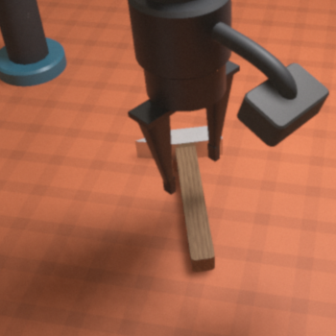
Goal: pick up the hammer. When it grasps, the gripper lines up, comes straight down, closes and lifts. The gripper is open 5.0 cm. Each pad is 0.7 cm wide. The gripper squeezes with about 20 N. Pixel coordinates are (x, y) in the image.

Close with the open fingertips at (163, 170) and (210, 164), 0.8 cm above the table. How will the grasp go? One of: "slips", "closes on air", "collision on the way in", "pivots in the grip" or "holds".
holds
